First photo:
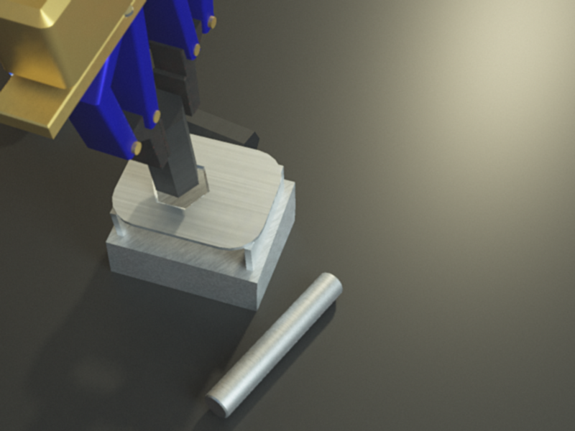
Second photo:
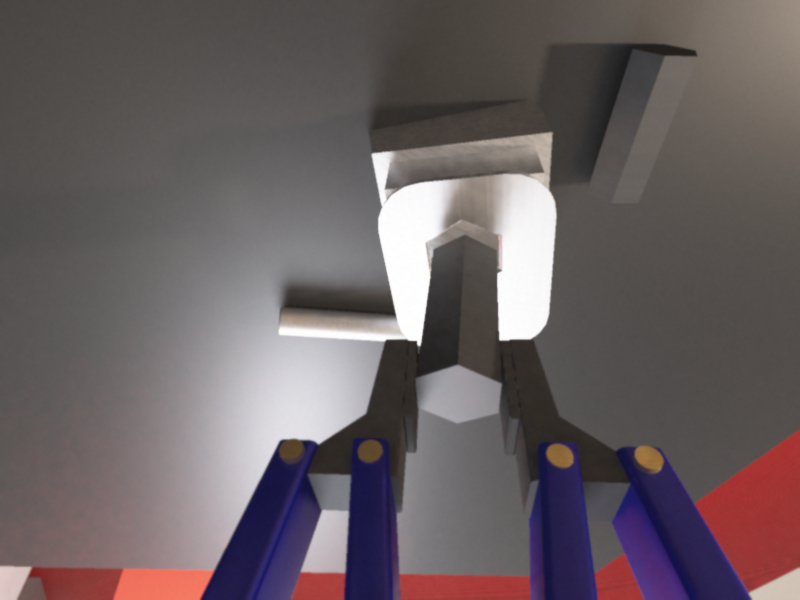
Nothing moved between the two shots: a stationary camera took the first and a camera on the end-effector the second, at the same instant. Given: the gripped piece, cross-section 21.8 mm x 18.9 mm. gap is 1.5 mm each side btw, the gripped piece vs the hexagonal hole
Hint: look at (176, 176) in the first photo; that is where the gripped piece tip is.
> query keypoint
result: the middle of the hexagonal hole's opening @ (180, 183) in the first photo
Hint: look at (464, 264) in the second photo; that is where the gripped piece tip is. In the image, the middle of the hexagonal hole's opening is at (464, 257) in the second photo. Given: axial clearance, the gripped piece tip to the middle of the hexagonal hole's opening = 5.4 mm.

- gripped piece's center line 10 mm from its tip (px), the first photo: (173, 164)
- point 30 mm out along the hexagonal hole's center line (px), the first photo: (171, 143)
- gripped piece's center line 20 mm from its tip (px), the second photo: (462, 308)
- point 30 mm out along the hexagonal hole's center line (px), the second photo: (468, 322)
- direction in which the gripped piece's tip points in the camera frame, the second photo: [0.14, -0.67, 0.73]
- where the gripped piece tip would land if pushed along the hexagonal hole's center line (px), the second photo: (463, 254)
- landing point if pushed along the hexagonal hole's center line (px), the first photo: (177, 183)

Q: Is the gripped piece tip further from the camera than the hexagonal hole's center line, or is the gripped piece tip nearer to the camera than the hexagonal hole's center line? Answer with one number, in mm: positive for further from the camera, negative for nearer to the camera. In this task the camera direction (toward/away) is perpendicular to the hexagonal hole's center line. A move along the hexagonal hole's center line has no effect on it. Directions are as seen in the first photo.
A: 1

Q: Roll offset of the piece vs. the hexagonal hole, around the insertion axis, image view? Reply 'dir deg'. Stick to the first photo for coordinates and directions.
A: cw 4

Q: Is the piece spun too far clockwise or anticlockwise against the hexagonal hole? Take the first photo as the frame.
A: clockwise

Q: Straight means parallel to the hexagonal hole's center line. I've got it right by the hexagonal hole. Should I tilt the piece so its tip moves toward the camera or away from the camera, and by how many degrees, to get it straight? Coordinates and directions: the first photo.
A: Tip toward the camera, 4°

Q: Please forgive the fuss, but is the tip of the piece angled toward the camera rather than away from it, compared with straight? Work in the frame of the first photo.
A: No
